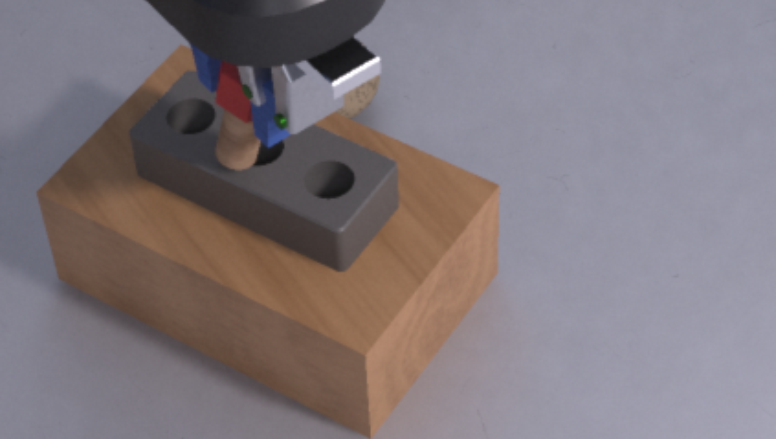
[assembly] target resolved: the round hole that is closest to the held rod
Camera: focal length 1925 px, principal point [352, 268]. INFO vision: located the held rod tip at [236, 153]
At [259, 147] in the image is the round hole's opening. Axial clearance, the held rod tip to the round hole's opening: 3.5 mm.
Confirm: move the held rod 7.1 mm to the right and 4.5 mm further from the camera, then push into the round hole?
Not yet. Tilt the held rod's top 13° to the left and 6° further from the camera, pivoting on its bottom. Then make that move, and slide it straight in.
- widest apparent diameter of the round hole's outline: 50 px
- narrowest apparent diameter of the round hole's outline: 37 px
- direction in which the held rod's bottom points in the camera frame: [-0.19, 0.56, 0.80]
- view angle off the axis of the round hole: 43°
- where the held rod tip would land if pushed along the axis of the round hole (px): [237, 161]
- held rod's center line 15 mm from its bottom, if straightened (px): [231, 118]
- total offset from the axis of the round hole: 8.4 mm
